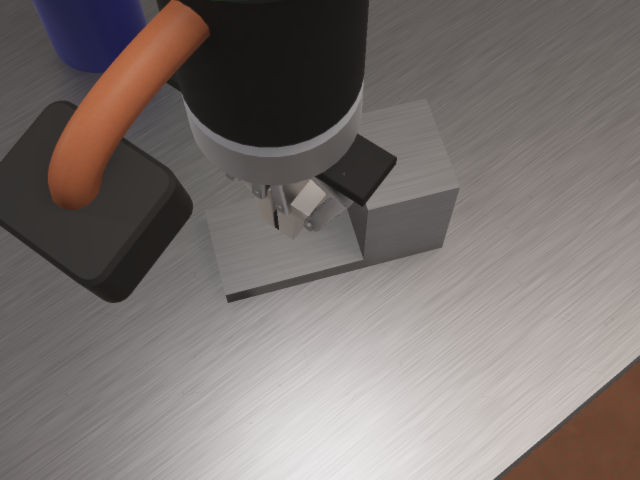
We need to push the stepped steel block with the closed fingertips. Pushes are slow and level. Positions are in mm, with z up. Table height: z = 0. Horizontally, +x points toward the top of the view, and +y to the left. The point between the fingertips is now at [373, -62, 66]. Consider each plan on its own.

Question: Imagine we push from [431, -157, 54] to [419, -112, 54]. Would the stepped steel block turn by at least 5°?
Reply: Yes

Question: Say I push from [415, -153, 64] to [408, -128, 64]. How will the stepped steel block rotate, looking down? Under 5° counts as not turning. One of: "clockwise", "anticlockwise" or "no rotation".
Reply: no rotation

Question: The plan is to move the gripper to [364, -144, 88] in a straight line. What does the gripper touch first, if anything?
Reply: Nothing

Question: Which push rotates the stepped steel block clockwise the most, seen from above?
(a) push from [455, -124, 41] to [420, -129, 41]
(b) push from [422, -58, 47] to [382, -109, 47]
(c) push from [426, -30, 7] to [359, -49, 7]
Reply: (a)

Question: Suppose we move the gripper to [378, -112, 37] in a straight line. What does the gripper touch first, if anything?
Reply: The stepped steel block
